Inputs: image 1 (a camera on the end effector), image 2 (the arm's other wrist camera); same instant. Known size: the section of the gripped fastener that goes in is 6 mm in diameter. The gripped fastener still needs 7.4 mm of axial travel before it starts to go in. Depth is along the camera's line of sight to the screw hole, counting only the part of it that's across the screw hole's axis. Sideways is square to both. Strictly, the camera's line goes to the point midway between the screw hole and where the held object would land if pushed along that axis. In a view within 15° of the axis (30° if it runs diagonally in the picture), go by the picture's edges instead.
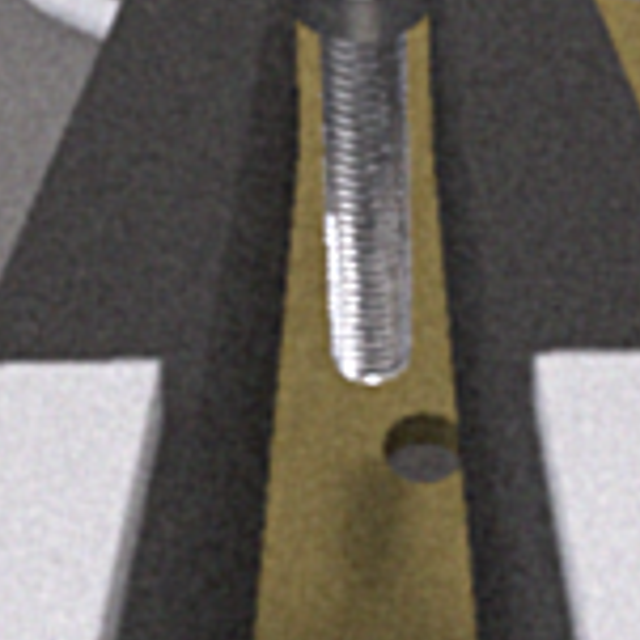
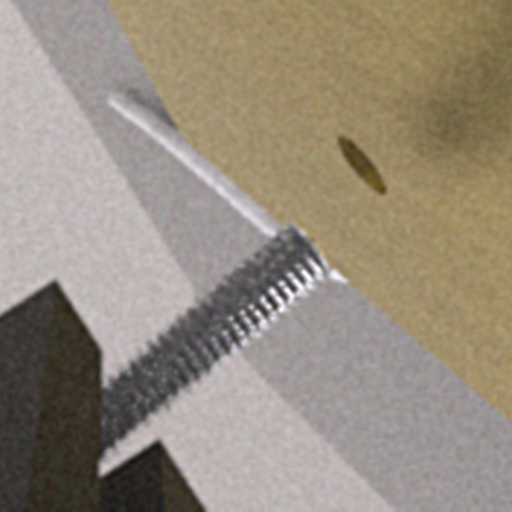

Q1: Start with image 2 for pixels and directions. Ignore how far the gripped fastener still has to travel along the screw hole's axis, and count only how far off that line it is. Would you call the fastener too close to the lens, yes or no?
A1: No
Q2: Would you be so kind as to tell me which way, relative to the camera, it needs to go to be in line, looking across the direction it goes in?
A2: Toward the camera
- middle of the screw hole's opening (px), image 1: [424, 446]
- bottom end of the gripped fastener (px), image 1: [372, 353]
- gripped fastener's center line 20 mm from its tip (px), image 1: [365, 145]
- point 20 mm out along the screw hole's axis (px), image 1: [422, 250]
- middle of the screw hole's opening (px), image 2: [361, 164]
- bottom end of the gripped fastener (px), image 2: [311, 246]
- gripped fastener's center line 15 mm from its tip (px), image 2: [180, 356]
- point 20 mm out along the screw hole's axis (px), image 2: [187, 308]
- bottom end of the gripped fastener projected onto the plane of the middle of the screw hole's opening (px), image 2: [372, 195]
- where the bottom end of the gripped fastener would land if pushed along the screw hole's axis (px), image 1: [374, 422]
